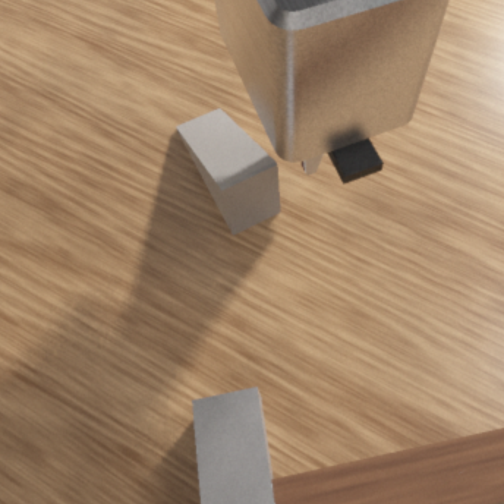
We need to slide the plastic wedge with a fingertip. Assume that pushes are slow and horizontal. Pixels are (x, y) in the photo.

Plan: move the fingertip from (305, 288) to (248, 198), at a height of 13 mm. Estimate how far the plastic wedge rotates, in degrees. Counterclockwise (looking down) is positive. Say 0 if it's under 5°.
0
